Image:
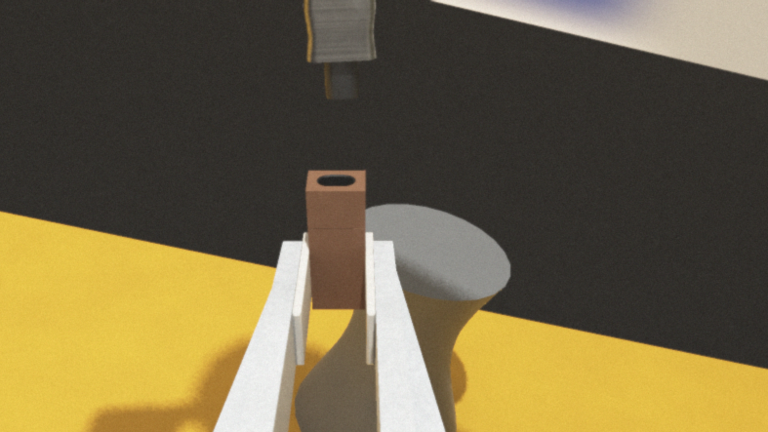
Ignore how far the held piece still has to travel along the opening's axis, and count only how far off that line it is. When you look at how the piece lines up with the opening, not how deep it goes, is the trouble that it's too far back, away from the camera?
Yes
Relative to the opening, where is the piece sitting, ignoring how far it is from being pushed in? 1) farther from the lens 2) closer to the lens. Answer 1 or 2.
1
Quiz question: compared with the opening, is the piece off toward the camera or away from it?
Away from it
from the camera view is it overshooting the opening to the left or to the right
to the right
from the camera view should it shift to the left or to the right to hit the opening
to the left
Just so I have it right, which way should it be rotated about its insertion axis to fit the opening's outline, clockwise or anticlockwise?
Clockwise
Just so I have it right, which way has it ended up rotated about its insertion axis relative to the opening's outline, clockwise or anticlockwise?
Anticlockwise
